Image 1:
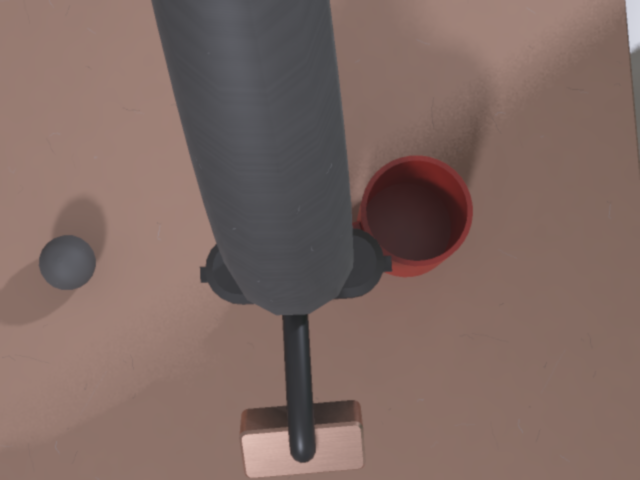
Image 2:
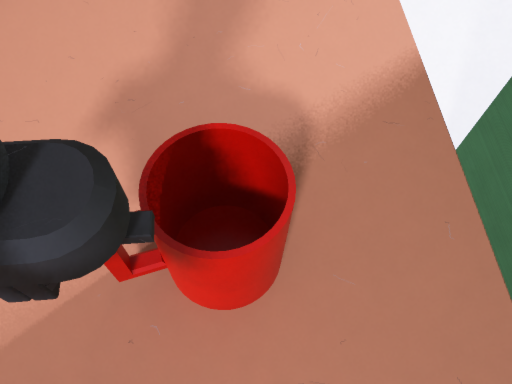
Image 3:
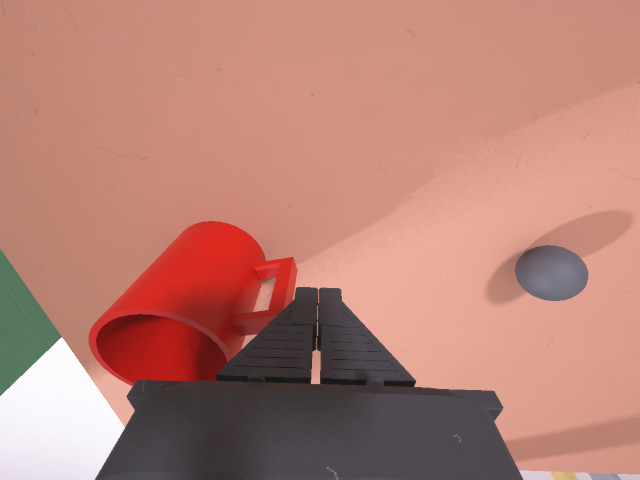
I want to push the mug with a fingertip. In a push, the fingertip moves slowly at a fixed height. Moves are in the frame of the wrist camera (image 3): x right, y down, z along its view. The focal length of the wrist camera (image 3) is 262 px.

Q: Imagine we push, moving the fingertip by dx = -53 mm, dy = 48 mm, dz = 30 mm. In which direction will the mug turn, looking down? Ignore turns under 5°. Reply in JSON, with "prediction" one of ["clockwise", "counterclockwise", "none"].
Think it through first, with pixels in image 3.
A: The push goes from (318, 300) to (228, 371).
In image 3, it goes mostly left.
The center of mass is at (211, 292). Projected to the push's height, it's at (182, 345).
The push's line passes below the center of mass.
Pushing left, below the center of mass, turns it clockwise.
Answer: {"prediction": "clockwise"}
